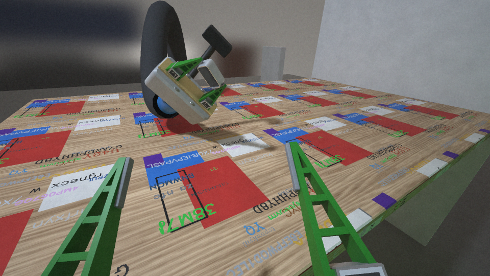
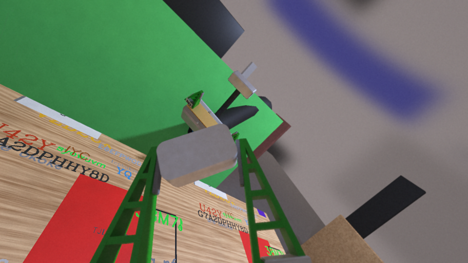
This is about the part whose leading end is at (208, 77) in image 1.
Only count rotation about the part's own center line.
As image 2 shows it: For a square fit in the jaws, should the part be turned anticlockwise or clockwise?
Clockwise
